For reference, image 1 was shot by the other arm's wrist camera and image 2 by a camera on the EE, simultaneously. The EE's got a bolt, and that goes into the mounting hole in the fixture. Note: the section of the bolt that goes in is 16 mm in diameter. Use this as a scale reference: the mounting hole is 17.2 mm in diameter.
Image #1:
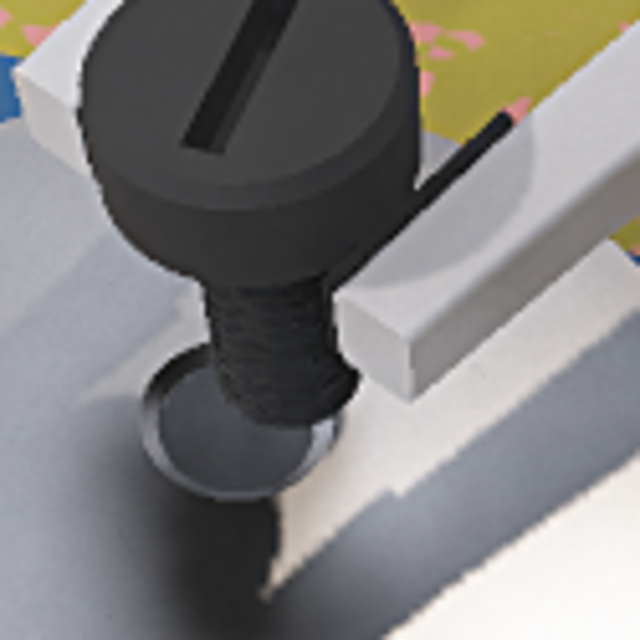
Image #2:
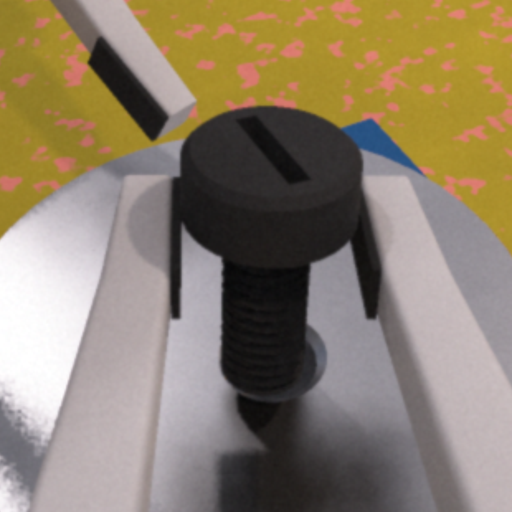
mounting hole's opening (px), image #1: (236, 417)
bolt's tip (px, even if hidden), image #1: (292, 371)
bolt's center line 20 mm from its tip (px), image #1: (274, 258)
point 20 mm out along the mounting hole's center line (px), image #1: (242, 304)
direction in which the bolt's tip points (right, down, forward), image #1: [0.11, 0.52, 0.85]
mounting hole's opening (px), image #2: (272, 356)
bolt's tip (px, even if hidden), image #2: (261, 366)
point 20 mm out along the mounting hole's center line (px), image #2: (268, 283)
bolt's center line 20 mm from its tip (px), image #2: (265, 283)
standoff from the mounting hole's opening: 5 mm
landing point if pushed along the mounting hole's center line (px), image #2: (262, 382)
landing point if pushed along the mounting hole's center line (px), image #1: (289, 396)
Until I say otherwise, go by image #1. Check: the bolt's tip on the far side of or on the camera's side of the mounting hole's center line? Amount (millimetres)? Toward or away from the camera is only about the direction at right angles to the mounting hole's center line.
3 mm to the far side
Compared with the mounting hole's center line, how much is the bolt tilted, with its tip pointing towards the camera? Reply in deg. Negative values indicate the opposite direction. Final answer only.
-1.9
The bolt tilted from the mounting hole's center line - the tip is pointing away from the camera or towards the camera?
away
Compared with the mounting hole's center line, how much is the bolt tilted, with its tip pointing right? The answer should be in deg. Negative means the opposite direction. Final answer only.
7.7
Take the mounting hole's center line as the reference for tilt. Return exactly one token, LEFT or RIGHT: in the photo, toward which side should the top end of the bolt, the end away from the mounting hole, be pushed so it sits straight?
RIGHT
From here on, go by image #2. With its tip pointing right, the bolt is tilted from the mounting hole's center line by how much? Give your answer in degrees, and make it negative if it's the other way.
-4.5
